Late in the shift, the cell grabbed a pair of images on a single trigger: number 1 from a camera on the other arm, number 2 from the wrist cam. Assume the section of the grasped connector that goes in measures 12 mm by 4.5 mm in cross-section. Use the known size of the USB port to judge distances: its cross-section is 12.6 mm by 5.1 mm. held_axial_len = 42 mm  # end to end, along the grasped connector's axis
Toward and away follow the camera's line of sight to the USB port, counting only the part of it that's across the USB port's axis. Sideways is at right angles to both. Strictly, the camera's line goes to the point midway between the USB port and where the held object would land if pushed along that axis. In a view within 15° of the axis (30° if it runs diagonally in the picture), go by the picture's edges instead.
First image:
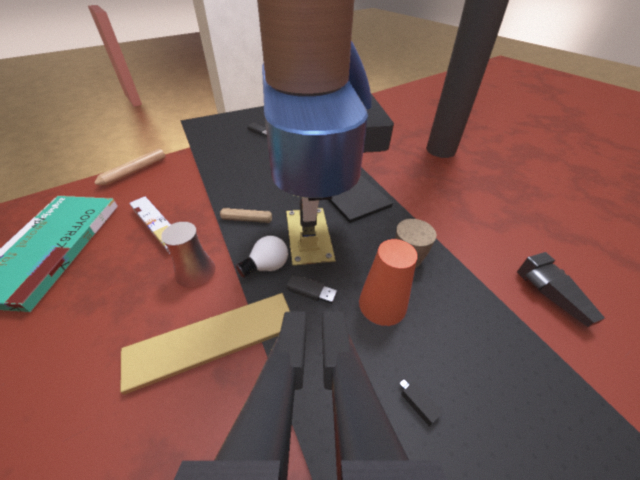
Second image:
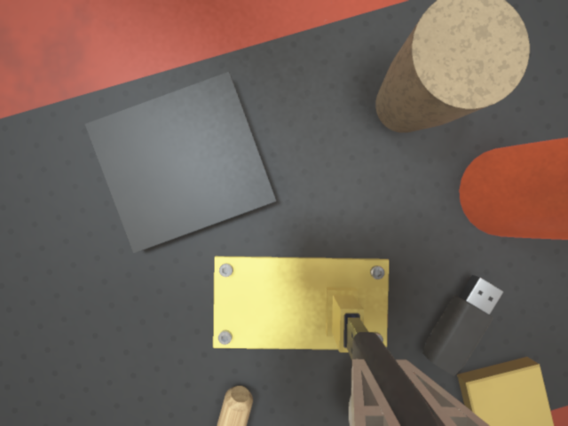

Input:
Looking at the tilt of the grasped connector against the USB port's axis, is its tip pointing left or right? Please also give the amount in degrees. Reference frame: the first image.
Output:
0°
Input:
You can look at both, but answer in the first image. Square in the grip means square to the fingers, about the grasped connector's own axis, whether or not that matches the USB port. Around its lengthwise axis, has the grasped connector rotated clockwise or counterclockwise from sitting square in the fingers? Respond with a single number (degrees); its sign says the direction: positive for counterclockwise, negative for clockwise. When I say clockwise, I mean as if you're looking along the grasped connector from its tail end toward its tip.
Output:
0
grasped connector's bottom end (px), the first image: x=308, y=233
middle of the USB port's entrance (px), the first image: x=308, y=234
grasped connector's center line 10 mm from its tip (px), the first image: x=308, y=225
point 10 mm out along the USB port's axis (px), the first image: x=308, y=226
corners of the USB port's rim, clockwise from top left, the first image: x=301, y=233, x=314, y=232, x=315, y=235, x=302, y=236
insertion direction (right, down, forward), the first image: [-0.01, 0.71, 0.71]
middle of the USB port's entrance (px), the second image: x=351, y=330
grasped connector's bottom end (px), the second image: x=353, y=333
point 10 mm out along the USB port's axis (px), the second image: x=360, y=347
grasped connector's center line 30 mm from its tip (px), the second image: x=393, y=406
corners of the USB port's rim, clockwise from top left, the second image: x=345, y=314, x=358, y=314, x=358, y=347, x=344, y=347
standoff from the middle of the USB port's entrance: 2 mm
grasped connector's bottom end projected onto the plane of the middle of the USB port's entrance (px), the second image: x=351, y=330
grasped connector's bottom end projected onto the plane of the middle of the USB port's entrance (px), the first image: x=308, y=234
